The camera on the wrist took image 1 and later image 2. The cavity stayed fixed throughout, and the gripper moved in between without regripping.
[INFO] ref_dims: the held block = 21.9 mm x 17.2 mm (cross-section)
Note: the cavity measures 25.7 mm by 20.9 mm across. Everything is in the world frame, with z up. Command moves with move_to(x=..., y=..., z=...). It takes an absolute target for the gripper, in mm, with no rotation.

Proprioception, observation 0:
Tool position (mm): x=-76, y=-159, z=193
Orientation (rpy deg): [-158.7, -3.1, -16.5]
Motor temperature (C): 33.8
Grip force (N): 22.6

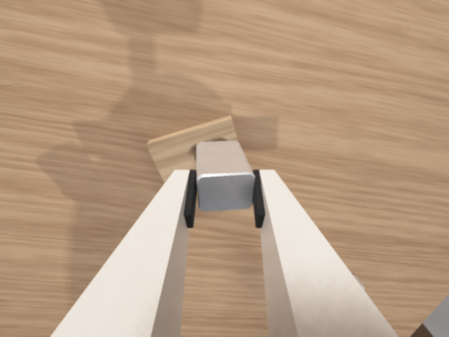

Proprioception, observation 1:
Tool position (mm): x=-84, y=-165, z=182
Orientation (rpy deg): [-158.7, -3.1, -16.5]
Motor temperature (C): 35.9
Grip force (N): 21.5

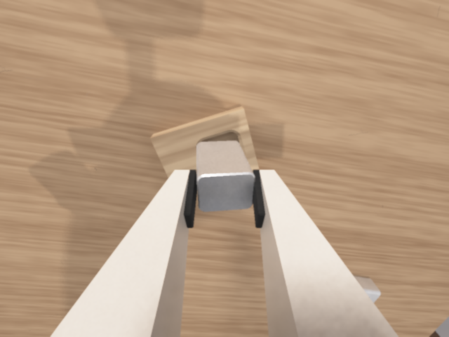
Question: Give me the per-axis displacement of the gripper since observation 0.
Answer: x=-8, y=-6, z=-11
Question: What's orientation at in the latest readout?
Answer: [-158.7, -3.1, -16.5]
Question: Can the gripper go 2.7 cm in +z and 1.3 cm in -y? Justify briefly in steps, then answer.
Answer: Now at x=-84, y=-165, z=182
Move by x=0, y=-13, z=27
x: -84 + 0 = -84
y: -165 - 13 = -178
z: 182 + 27 = 209
So: move_to(x=-84, y=-178, z=209)
